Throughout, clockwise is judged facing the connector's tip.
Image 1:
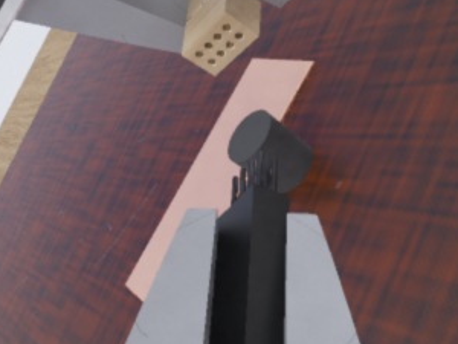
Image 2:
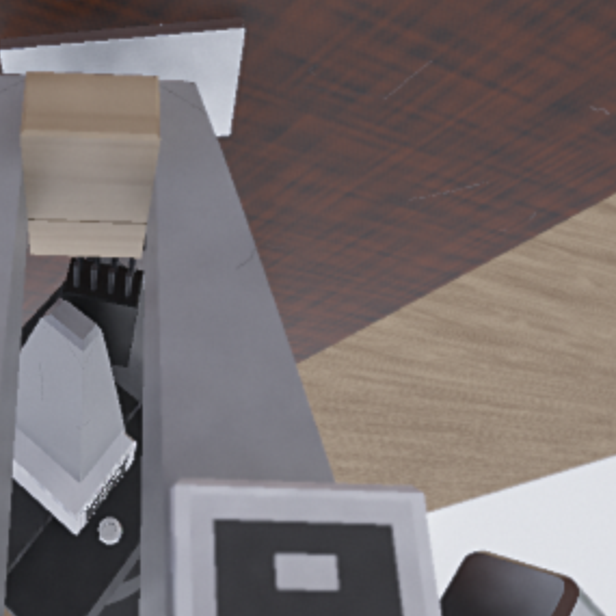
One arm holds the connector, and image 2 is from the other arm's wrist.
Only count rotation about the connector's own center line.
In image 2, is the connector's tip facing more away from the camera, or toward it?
toward
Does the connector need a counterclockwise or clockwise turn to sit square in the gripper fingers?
clockwise
